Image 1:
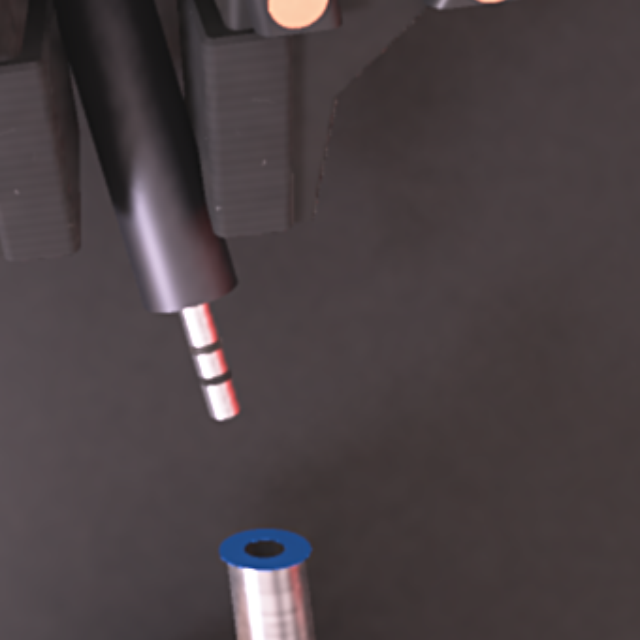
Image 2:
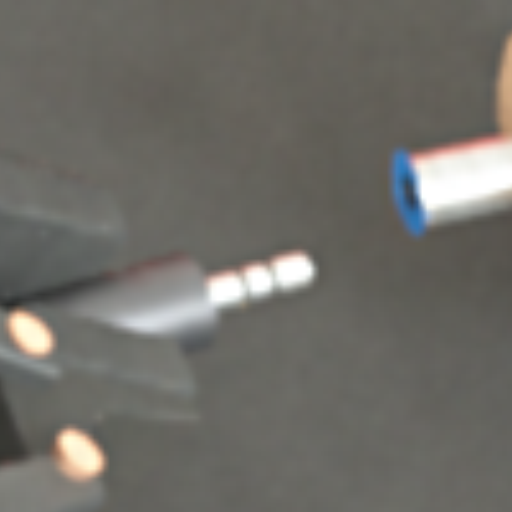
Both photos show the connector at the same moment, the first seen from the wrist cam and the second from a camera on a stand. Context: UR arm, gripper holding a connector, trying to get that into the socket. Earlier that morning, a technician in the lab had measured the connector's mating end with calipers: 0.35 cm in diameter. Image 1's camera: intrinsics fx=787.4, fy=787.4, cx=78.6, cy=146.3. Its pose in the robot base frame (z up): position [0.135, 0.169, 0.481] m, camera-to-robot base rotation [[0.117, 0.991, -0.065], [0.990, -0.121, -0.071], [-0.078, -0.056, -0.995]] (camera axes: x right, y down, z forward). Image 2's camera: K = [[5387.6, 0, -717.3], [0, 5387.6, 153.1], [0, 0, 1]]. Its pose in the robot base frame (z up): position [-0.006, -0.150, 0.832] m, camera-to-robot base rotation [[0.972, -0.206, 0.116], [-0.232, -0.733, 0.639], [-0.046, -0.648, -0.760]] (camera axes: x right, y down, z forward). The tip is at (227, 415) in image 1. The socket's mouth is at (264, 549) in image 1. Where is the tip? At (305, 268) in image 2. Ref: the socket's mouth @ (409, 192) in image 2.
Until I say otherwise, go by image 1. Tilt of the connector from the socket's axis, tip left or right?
right

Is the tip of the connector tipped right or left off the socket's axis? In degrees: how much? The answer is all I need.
right, 9°

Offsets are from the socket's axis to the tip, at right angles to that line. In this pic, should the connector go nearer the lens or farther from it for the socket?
Nearer

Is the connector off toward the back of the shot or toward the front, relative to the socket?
Toward the back

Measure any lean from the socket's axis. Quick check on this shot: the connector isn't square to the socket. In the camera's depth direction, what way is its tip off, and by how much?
Away from the camera, 9°

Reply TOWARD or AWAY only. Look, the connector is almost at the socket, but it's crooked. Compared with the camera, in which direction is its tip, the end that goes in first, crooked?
AWAY
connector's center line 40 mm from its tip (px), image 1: (120, 61)
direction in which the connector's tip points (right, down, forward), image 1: [0.29, 0.95, 0.06]
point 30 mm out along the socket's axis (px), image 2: (133, 253)
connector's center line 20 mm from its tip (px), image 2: (139, 316)
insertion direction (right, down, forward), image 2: [0.97, -0.21, 0.12]
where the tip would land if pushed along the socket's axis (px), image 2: (407, 245)
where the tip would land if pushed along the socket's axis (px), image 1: (240, 521)
